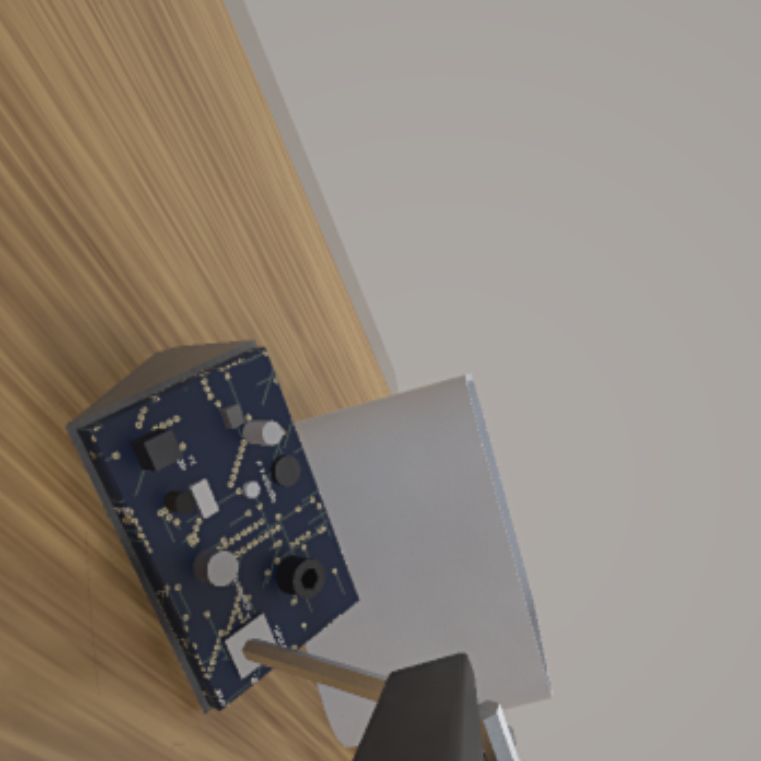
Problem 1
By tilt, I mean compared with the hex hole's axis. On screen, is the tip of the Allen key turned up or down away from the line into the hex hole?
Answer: down
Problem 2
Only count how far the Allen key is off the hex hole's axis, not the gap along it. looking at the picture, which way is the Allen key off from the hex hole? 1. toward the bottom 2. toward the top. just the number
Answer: 1
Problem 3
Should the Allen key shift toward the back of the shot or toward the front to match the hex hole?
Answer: Toward the back
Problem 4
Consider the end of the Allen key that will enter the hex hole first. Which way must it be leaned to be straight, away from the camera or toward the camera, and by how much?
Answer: Toward the camera, 2°
